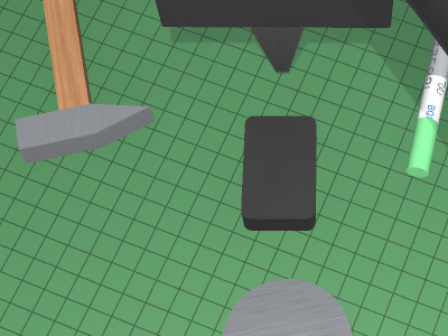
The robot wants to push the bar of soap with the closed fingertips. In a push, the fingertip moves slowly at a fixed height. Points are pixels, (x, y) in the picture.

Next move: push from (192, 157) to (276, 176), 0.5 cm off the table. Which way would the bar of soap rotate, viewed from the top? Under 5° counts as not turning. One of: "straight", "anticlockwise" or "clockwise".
straight
